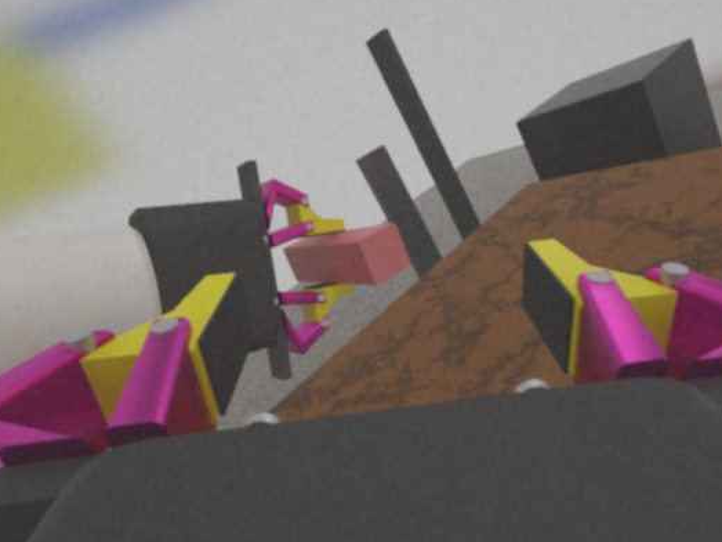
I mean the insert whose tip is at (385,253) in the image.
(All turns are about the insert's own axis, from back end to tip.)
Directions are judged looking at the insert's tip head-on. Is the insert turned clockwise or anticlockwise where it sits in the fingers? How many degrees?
Anticlockwise, 16 degrees
